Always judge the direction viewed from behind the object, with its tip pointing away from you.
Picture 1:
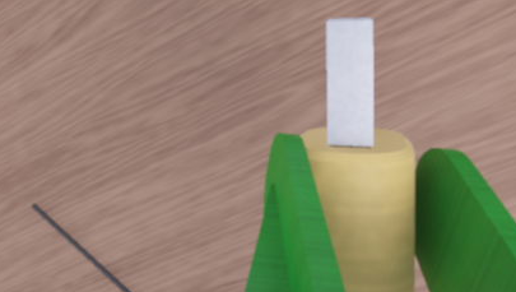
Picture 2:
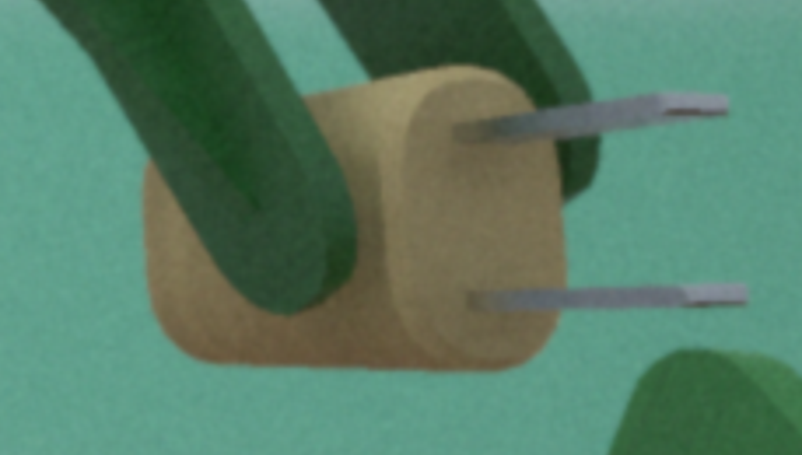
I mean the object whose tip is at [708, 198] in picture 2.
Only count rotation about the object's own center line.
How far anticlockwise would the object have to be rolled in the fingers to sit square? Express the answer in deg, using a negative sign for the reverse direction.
-17.2
